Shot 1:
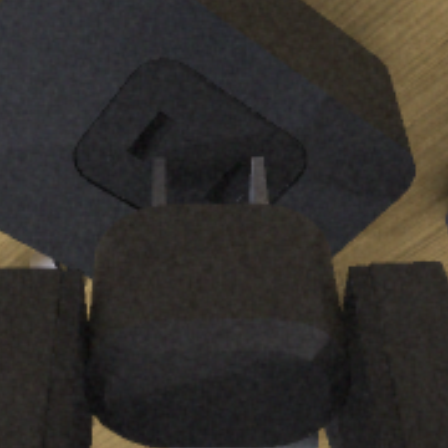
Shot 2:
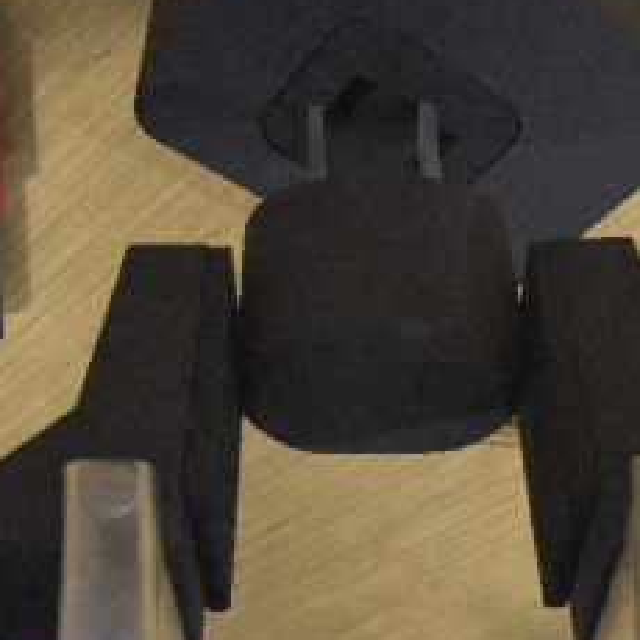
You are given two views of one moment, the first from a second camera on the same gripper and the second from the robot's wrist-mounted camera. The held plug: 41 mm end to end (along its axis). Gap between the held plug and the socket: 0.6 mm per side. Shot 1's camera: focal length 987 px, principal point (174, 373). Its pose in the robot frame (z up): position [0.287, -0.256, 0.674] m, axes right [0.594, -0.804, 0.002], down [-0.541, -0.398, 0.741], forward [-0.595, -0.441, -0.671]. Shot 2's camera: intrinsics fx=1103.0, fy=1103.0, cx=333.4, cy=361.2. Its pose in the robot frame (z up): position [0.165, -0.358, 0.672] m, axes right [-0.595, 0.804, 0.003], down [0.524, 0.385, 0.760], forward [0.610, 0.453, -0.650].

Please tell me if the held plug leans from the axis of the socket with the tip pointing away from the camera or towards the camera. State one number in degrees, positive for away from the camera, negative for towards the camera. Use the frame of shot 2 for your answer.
-2

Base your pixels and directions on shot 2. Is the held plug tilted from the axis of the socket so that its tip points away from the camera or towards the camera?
towards

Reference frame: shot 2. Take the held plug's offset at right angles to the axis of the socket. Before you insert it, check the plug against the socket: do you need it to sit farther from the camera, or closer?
Farther

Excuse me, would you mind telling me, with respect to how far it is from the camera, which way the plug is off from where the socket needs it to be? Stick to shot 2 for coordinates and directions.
Too near the camera

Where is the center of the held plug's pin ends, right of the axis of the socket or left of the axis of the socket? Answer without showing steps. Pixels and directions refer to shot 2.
left

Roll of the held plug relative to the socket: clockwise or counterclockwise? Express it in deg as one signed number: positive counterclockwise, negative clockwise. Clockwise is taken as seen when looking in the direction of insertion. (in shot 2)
37

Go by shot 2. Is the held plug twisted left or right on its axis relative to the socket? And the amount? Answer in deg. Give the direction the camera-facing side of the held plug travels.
left, 37°
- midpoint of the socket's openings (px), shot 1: (190, 161)
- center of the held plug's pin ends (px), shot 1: (208, 175)
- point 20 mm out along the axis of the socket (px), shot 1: (192, 261)
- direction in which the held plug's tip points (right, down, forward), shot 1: [0.00, -0.71, 0.70]
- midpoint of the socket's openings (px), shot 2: (390, 128)
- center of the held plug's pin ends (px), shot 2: (371, 123)
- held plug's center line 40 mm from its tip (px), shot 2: (381, 401)
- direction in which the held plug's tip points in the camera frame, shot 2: [0.00, -0.79, 0.62]
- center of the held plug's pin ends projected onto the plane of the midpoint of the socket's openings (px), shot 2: (371, 117)
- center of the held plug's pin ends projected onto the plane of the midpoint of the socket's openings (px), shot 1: (207, 170)

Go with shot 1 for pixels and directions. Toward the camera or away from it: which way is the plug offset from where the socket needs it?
Away

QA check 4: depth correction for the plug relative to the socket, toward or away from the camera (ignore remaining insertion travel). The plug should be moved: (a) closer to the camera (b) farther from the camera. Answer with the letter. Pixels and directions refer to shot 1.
a
